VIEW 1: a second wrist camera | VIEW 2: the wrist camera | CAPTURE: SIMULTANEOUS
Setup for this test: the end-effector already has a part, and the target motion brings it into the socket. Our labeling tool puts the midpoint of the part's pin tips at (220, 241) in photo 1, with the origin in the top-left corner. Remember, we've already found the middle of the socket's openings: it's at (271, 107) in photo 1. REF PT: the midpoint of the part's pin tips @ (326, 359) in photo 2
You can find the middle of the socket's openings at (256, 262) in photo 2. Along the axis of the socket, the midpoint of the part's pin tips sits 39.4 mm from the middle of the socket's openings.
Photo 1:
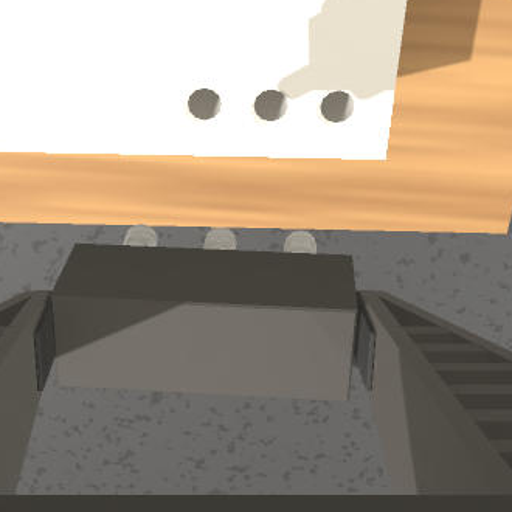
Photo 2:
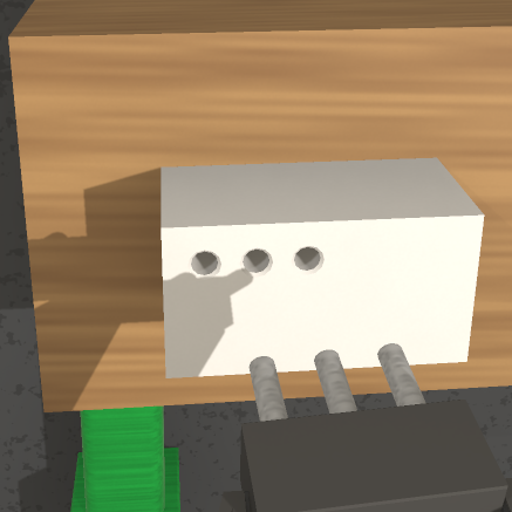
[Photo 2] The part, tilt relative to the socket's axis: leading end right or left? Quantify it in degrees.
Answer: Left, 1°
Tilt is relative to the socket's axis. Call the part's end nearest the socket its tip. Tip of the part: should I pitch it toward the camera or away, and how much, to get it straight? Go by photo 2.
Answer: Away, 10°
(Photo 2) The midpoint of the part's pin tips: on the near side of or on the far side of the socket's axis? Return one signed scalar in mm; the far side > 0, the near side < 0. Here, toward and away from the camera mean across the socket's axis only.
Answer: -1
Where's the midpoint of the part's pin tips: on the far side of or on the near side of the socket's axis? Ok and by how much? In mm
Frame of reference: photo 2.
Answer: Near side, 1 mm
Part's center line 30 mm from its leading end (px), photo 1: (203, 339)
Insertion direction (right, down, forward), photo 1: [0.03, -0.62, 0.78]
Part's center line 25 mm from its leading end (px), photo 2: (366, 482)
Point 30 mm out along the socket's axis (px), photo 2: (274, 344)
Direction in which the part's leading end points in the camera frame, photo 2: [-0.14, -0.46, 0.88]
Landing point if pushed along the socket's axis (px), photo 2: (292, 248)
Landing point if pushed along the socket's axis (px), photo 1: (224, 123)
